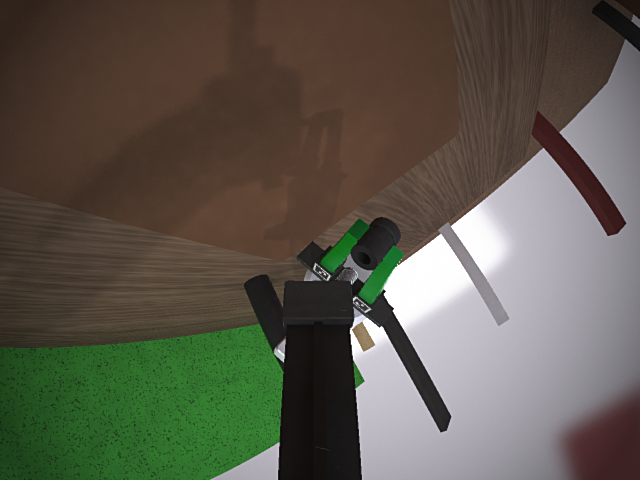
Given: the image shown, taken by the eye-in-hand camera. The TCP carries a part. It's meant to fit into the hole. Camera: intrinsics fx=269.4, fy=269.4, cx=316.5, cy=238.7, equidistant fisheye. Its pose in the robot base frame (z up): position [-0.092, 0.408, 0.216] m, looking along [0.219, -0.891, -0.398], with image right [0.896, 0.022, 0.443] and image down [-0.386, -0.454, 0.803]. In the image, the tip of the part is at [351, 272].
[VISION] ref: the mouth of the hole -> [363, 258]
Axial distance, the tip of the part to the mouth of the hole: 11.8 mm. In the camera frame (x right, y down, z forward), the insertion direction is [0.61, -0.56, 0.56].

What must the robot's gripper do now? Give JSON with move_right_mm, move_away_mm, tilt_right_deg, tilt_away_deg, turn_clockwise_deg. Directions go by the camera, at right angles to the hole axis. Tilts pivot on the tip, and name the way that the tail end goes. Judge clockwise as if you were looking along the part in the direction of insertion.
{"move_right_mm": 0.0, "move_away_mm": 0.0, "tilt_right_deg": 0, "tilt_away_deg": 0, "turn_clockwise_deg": 0}
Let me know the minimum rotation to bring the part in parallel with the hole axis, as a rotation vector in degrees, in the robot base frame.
[0, 0, 0]
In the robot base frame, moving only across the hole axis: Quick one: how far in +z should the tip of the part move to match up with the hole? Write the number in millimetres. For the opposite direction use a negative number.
0.0
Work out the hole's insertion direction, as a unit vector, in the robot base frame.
[0.88, -0.23, -0.41]
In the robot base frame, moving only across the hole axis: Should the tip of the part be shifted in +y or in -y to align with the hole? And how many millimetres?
0.0 mm
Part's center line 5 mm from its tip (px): [346, 279]
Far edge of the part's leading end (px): [349, 275]
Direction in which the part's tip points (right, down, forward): [0.61, -0.56, 0.56]
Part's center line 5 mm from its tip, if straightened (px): [346, 279]
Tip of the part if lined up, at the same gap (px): [351, 272]
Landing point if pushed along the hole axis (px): [363, 258]
